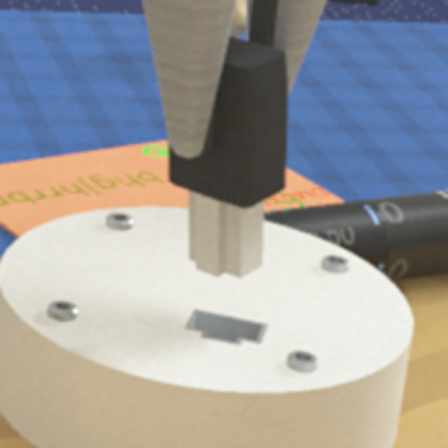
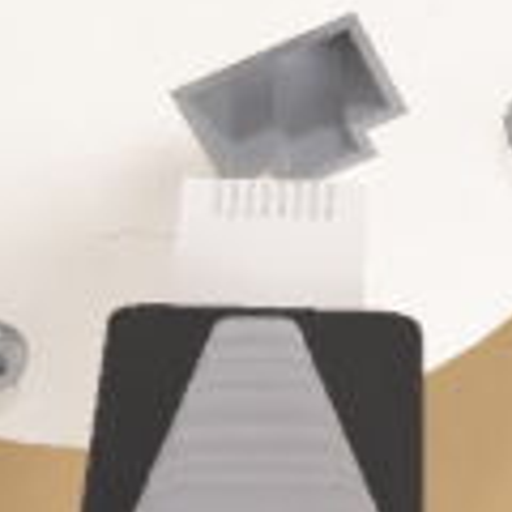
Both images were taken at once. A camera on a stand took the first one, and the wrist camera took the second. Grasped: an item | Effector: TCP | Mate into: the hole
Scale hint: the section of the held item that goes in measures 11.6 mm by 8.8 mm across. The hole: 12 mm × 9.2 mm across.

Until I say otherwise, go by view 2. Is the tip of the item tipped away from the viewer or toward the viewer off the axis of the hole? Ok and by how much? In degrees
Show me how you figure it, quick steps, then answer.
Tip at (275, 218)
10 mm back along its center line: (268, 322)
If it were straight, that would be at (278, 311)
The difference has a component of 11.4 px away from the viewer
At about 13.29 px/mm, that's 11.4 / 13.29 = 0.9 mm
Its rear end leans asin(0.9 / 10) = 5° that way, so its tip points toward the viewer
Answer: 5° toward

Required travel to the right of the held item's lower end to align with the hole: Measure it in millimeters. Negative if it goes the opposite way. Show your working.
Tip at (275, 218), hole at (289, 101)
Gap along the axis ≈ 12.2 mm
Pushed straight in, it lands at (271, 117)
Its miss has a component of 18.9 px to the left
Scale that way ≈ 14.75 px/mm
Offset = 18.9 / 14.75 = 1.3 mm
Answer: 1.3

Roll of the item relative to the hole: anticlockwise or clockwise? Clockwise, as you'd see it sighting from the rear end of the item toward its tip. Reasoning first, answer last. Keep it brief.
Across its tip, its midline runs from (184, 215) to (366, 221)
Matched to the hole, that would run from (194, 246) to (357, 189)
So it's rolled about 26° clockwise
Answer: clockwise

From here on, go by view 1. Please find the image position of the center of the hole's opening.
(226, 326)

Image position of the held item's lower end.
(225, 263)

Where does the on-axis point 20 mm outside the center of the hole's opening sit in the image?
(240, 224)

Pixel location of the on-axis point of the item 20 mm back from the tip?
(226, 160)

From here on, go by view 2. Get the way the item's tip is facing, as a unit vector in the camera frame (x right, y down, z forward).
[0.05, -0.62, 0.79]

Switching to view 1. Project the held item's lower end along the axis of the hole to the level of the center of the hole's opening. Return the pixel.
(217, 325)
